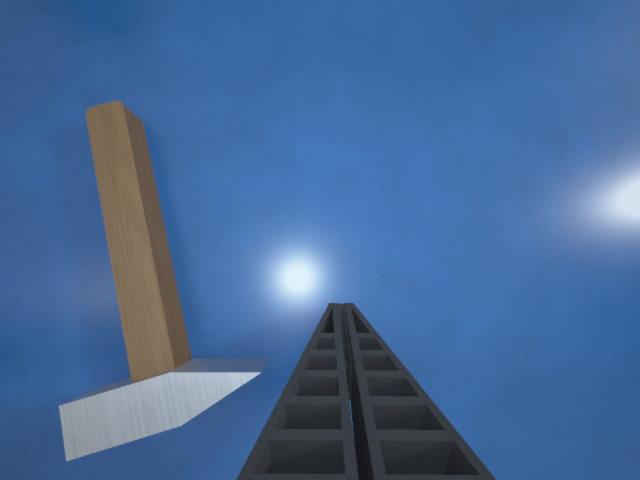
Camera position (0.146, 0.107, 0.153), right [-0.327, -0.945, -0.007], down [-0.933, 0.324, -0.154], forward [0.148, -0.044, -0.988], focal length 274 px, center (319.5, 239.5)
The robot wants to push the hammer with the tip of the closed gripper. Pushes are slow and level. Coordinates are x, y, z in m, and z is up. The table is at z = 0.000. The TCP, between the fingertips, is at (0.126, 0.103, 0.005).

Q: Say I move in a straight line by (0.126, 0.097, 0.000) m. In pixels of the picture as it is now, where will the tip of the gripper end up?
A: (108, 160)

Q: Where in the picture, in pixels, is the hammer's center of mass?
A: (156, 380)

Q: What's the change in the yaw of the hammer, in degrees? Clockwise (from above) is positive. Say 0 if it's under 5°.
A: -18
